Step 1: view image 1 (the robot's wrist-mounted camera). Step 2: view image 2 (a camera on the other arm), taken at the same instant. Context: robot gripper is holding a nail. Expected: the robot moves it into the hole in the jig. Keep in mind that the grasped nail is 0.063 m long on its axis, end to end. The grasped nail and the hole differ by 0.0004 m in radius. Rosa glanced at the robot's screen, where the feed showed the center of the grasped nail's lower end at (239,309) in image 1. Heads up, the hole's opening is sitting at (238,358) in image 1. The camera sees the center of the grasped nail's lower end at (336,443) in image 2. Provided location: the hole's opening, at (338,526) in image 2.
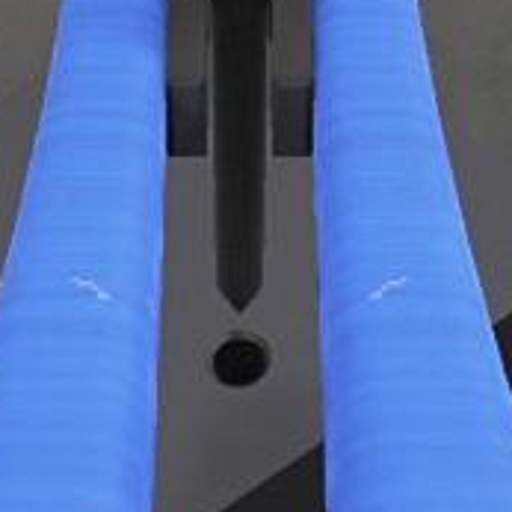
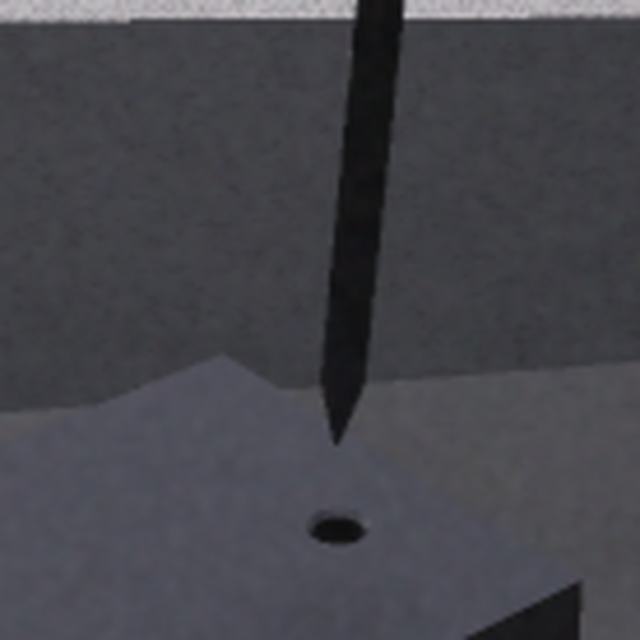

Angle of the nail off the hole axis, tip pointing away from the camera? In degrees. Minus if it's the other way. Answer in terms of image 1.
6
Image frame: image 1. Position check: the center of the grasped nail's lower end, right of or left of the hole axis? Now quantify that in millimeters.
right, 1 mm
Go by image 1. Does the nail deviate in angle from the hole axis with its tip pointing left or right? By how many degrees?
left, 4 degrees
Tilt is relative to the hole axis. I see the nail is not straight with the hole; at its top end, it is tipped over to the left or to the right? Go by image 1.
It is tipped to the right.
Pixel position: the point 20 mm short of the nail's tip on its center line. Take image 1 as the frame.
(239,198)
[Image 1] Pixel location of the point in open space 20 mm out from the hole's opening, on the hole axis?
(217,235)
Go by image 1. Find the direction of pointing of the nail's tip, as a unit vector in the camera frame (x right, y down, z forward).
[0.00, 0.53, 0.85]
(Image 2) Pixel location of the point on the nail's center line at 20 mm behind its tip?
(358,225)
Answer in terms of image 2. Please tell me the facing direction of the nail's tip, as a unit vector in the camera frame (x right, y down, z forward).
[-0.08, 0.89, 0.46]
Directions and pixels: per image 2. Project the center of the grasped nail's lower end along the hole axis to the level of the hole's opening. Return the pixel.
(336,521)
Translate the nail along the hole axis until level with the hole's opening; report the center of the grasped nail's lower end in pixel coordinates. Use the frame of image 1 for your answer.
(247,356)
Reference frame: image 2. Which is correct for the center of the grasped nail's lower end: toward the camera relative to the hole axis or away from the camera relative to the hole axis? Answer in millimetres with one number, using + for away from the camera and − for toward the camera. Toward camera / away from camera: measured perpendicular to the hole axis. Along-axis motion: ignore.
1
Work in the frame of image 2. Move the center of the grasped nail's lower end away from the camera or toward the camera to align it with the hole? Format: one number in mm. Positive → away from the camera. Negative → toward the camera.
-1
